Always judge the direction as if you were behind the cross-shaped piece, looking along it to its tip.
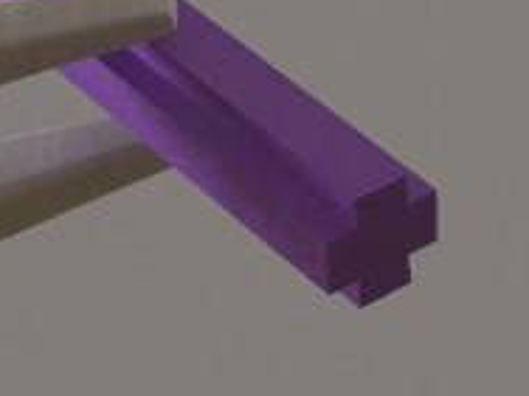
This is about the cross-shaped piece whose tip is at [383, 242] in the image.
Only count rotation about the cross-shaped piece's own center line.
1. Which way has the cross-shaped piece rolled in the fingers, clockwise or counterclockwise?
Counterclockwise
